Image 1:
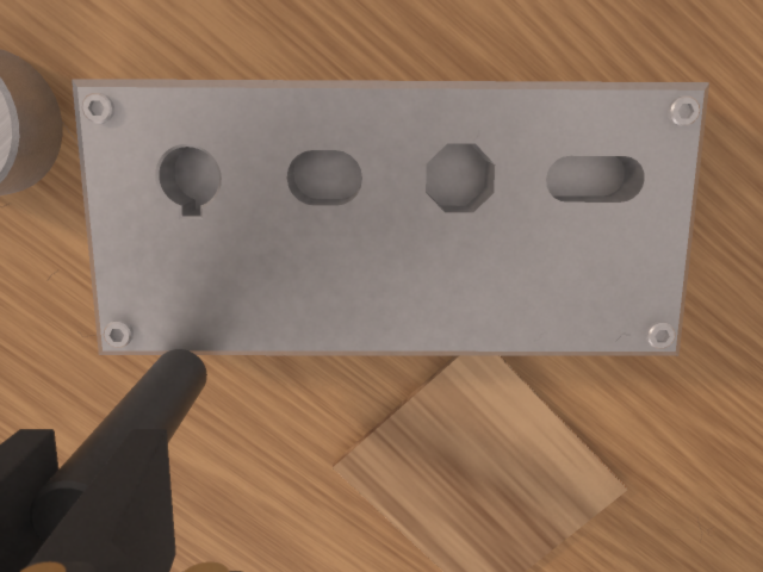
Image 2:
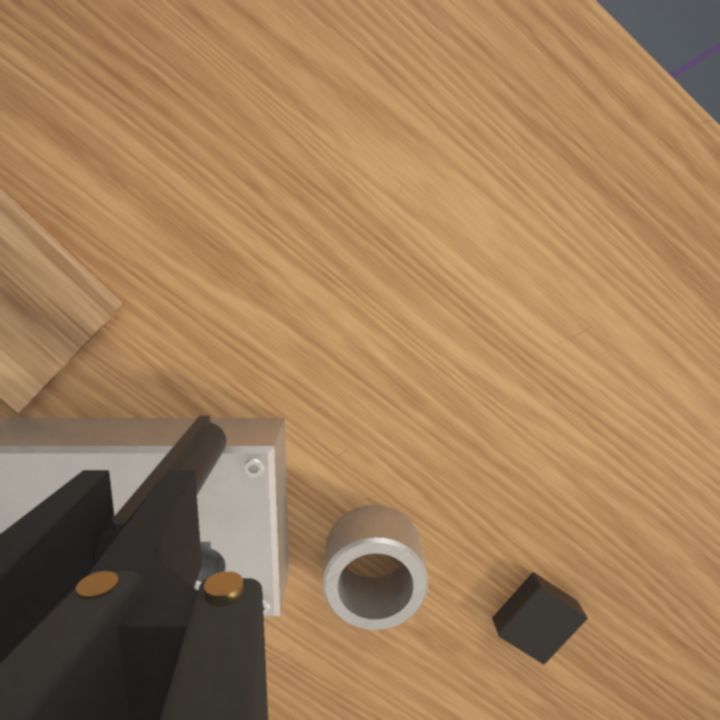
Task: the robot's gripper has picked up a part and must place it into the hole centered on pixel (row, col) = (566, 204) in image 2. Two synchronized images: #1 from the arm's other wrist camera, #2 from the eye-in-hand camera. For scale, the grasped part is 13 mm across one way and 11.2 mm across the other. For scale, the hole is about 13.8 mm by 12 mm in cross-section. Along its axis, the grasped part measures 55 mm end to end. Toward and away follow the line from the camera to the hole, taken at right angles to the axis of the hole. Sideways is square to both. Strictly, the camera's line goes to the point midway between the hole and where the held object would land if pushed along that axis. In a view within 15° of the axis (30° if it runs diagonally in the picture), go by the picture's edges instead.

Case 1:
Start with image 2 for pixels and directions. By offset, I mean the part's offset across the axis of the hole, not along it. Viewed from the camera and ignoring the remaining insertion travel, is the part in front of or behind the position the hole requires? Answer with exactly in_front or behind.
in_front
